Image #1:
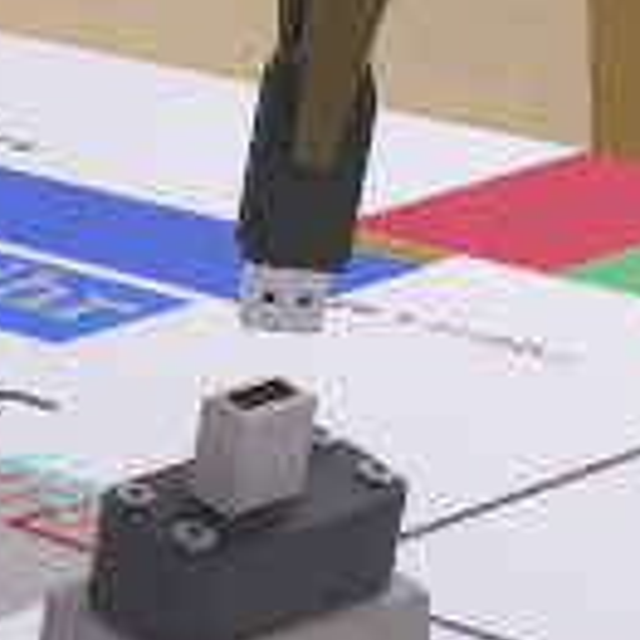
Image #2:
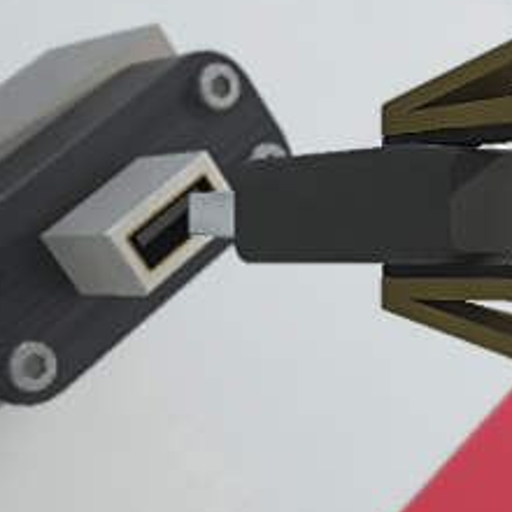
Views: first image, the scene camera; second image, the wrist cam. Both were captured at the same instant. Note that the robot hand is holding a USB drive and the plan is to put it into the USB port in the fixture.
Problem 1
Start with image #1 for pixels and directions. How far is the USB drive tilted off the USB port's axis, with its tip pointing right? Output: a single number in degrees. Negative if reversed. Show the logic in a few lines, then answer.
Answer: Tip at (278, 325)
20 mm back along its center line: (299, 207)
If it were straight, that would be at (299, 207)
The difference has a component of 0.0 px left
At about 6.93 px/mm, that's 0.0 / 6.93 = 0.0 mm
Its back end leans asin(0.0 / 20) = 0° that way
Answer: 0

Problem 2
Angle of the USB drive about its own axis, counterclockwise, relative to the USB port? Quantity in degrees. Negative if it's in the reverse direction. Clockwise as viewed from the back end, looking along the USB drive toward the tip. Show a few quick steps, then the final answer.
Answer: Across its tip, its midline runs from (238, 321) to (318, 329)
Matched to the USB port, that would run from (250, 334) to (305, 317)
So it's rolled about 37° clockwise
Answer: -37

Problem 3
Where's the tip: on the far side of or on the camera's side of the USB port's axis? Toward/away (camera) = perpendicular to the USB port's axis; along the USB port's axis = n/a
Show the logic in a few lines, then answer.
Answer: Image #1: tip at (278, 325), USB port at (261, 395)
Image #2: tip at (237, 215), USB port at (177, 222)
Let g be the gap along the axis, d the offset away from image #1's camera, and s the offset to the right in image #1
s ≈ 0.7 mm
In image #1 it looks 10.7 mm out along the axis: 0.89 g + 0.46 d = 10.7
In image #2 it looks -0.4 mm across the axis (down is positive): -0.95 d + 0.3 s = -0.4
Solving: g = 11.7 mm, d = 0.6 mm
Answer: Far side

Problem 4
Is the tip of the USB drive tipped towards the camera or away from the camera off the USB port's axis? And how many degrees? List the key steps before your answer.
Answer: If it were straight, the USB drive would be seen about 64° from end-on
It's seen about 64° from end-on
Its back end leans 64 - 64 = 0°
Answer: 0 degrees
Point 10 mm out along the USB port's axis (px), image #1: (271, 336)
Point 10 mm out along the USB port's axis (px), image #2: (222, 220)
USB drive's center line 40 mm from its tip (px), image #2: (472, 205)
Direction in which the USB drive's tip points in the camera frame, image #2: [-0.62, 0.00, 0.78]
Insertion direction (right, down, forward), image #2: [-0.62, 0.00, 0.78]
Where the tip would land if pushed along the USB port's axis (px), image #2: (183, 218)
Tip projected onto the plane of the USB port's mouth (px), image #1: (266, 394)
